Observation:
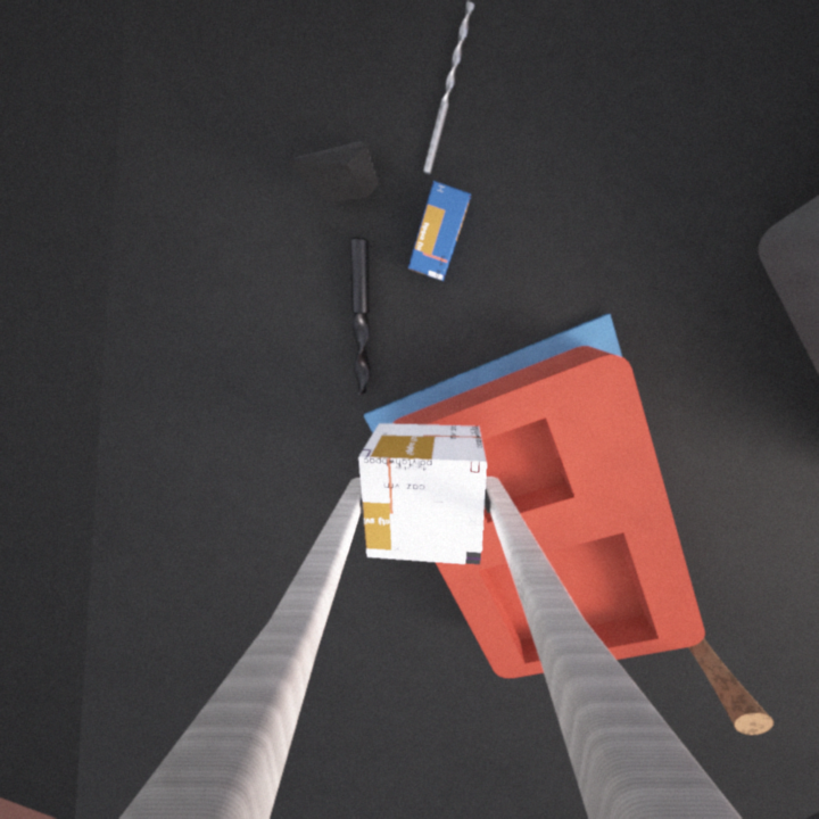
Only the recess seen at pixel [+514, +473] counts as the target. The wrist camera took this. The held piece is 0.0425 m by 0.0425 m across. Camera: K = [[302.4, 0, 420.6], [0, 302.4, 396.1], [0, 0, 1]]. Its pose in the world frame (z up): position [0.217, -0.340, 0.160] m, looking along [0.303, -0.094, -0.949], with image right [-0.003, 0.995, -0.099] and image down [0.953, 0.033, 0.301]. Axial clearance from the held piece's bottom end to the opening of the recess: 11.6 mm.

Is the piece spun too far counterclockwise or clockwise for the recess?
Clockwise
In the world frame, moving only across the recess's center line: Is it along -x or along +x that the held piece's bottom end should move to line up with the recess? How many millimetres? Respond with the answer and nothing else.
7.2 mm +x
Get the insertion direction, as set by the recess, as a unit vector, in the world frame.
[0.00, 0.00, -1.00]
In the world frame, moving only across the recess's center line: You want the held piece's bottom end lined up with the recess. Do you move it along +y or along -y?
+y
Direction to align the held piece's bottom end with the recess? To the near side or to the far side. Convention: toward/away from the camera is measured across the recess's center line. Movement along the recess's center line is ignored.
far side
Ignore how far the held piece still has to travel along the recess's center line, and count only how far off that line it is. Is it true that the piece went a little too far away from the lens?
No
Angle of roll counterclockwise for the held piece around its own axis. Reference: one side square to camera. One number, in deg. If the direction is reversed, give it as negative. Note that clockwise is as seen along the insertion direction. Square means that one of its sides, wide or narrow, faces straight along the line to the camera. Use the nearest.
8
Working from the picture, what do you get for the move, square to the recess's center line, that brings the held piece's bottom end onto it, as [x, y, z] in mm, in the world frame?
[7.2, 40.2, 0.0]
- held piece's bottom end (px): (428, 468)
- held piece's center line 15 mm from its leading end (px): (425, 488)
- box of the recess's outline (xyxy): [453, 417, 575, 523]
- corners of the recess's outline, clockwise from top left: (453, 450), (546, 417), (575, 497), (487, 523)
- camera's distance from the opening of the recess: 15.5 cm
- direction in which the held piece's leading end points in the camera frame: [0.10, -0.30, 0.95]
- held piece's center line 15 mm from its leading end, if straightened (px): (425, 488)
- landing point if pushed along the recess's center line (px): (430, 456)
